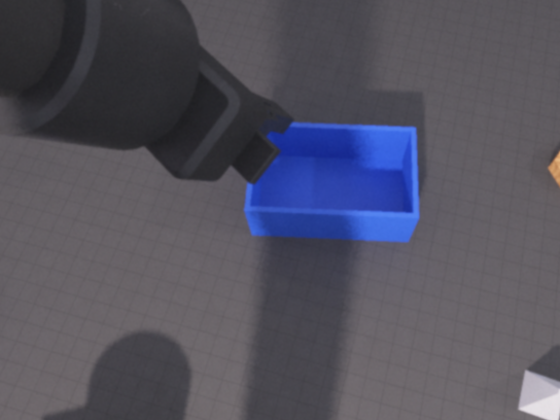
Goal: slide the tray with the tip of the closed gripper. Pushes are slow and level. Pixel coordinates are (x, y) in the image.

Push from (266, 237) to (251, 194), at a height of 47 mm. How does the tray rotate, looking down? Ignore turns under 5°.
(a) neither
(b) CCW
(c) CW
c

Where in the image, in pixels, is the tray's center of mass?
(332, 185)
